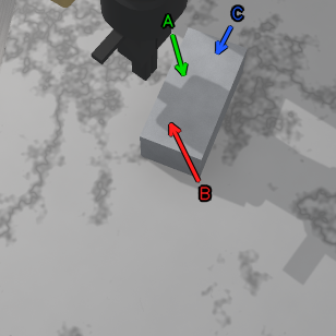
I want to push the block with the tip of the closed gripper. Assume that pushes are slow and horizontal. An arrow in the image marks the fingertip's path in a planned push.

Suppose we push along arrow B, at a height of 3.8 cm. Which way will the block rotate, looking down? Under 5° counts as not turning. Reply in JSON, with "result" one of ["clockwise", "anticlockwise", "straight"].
{"result": "clockwise"}
